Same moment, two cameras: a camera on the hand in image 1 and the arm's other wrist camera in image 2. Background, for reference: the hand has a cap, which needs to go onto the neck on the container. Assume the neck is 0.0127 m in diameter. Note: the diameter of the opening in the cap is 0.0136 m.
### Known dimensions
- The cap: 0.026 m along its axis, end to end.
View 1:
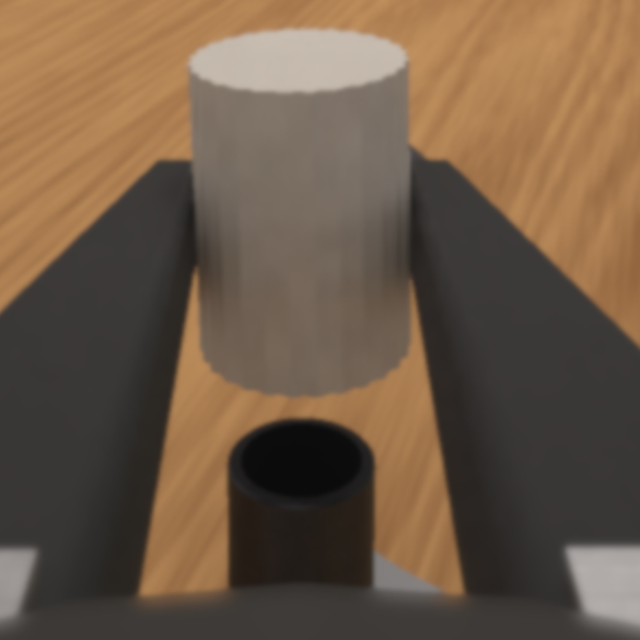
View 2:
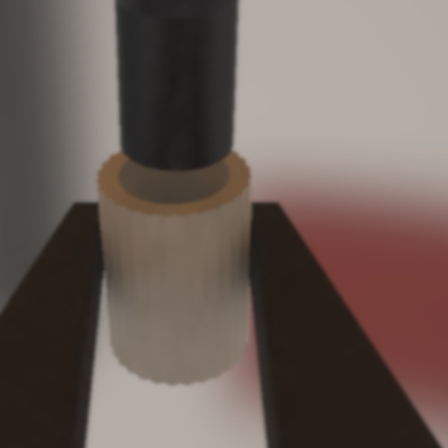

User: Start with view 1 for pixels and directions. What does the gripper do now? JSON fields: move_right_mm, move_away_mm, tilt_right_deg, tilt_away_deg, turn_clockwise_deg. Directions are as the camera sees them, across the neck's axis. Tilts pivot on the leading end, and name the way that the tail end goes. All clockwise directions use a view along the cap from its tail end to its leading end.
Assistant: {"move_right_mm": -0.3, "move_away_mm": -6.3, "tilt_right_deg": 2, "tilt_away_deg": -1, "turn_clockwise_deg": 0}
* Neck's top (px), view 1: [301, 458]
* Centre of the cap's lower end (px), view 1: [305, 339]
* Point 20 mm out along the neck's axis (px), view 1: [302, 239]
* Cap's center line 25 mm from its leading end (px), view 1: [298, 69]
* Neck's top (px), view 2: [176, 144]
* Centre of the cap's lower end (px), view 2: [173, 174]
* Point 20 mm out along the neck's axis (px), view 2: [176, 288]
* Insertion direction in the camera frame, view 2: [0.00, -0.84, -0.54]
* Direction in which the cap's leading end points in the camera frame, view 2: [-0.03, -0.84, -0.55]
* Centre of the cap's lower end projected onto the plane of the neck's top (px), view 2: [173, 119]
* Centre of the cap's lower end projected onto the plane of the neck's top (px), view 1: [305, 415]

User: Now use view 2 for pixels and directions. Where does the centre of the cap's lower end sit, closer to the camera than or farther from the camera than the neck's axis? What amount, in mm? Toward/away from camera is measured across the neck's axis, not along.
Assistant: Farther, 6.3 mm

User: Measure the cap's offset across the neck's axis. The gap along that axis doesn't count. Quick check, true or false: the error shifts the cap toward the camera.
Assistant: False
